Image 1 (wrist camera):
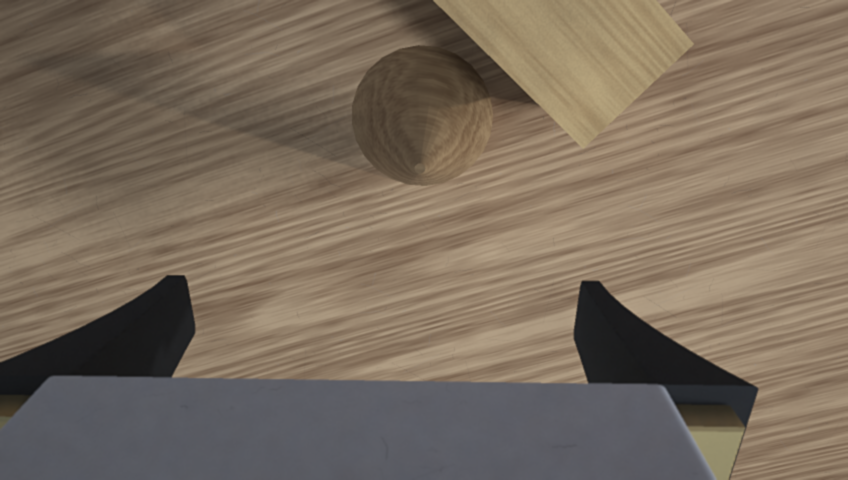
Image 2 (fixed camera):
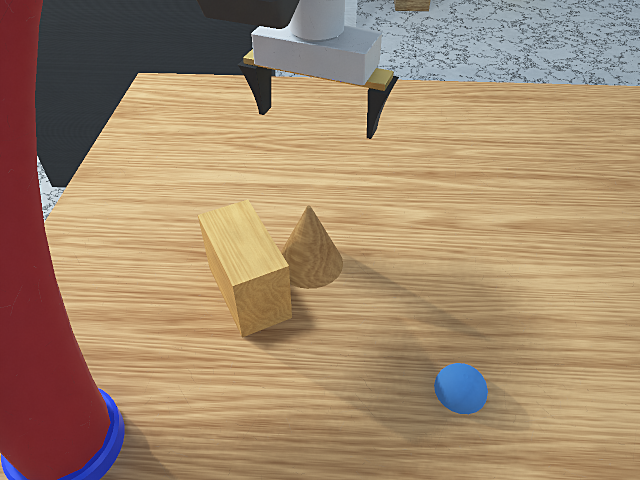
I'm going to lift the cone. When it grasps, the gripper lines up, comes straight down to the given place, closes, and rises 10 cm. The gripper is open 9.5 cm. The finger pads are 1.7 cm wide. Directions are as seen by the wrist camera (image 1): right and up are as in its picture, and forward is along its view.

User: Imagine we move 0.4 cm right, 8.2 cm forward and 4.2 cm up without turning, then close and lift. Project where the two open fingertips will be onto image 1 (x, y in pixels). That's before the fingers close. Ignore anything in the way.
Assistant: [286, 171] and [531, 174]

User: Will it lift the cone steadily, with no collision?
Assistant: No
